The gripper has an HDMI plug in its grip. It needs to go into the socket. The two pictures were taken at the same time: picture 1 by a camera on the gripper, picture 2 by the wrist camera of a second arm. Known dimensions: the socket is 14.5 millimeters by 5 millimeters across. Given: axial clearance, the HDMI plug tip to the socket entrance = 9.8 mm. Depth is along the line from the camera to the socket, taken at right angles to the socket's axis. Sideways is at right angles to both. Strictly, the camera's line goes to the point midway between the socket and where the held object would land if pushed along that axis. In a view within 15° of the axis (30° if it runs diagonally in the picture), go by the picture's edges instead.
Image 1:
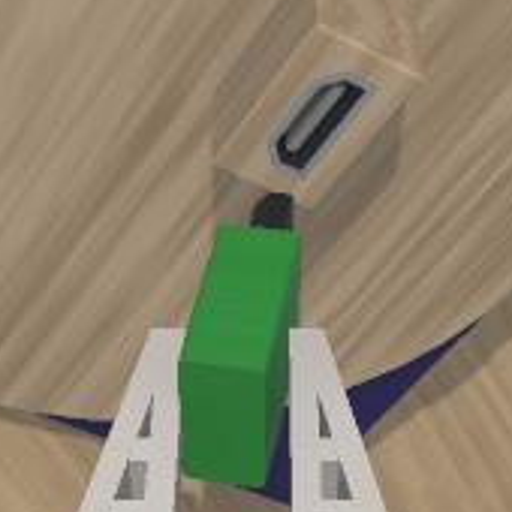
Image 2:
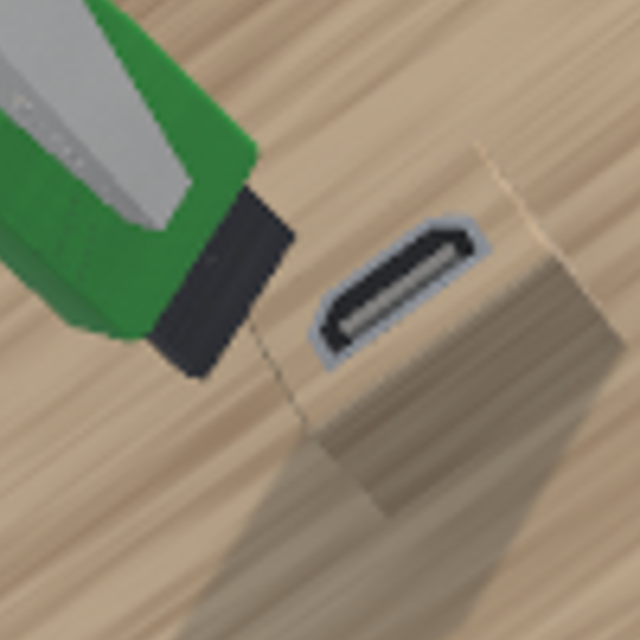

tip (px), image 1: (274, 236)
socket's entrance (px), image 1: (315, 123)
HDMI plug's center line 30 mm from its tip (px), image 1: (223, 422)
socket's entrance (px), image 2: (393, 284)
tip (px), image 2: (235, 305)
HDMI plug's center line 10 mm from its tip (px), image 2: (160, 233)
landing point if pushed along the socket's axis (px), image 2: (292, 366)
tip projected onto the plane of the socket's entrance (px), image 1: (274, 182)
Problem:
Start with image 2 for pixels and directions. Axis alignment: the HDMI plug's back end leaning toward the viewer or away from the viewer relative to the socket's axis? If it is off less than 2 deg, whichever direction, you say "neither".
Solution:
away
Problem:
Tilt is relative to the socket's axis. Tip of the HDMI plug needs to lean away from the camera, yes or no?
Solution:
Yes
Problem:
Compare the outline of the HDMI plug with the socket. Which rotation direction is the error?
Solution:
Counterclockwise
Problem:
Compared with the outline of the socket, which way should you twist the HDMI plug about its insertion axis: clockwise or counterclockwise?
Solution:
Twist it clockwise.
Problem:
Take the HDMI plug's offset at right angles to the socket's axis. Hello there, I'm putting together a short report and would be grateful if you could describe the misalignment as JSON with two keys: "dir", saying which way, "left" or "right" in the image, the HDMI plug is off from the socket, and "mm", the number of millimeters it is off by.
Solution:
{"dir": "left", "mm": 11}
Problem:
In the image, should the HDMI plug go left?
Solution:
No
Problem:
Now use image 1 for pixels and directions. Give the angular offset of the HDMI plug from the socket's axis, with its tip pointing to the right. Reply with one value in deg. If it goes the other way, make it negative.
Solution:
10.1
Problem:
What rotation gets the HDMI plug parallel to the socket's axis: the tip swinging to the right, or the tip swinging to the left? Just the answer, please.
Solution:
left
